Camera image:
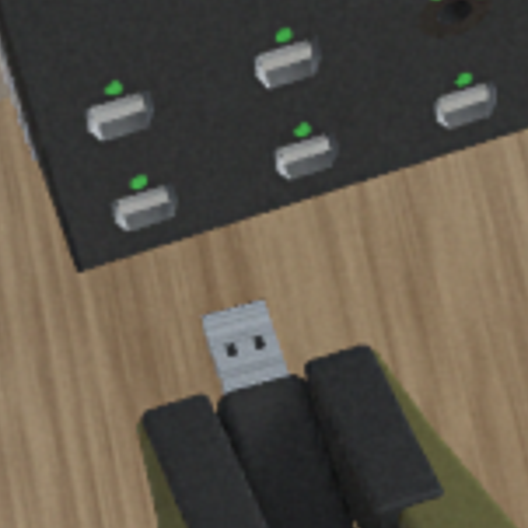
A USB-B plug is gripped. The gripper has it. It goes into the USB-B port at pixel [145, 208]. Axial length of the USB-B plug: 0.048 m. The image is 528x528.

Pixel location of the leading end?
(233, 319)
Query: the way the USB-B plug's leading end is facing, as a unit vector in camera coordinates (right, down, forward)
[-0.33, -0.88, 0.34]
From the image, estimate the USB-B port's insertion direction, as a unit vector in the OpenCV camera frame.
[-0.35, -0.83, 0.43]
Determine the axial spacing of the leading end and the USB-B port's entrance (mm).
28 mm
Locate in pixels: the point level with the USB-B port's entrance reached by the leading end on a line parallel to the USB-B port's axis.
(167, 142)
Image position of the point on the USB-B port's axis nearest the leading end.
(209, 384)
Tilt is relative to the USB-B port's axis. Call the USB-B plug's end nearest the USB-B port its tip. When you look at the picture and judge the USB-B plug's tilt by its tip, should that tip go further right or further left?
The tip should go further left.
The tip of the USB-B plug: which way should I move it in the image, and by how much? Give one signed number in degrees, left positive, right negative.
2°
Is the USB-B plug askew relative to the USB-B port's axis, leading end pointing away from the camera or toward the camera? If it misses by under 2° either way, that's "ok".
toward
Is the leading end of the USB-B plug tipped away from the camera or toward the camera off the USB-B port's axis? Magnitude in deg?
toward, 5°
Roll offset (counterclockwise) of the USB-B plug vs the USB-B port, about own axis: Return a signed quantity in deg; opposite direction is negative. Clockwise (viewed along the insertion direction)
-3
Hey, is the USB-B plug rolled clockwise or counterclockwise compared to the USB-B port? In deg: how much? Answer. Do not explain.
clockwise, 3°
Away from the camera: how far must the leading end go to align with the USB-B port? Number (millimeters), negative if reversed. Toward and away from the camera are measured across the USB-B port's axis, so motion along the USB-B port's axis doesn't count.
13
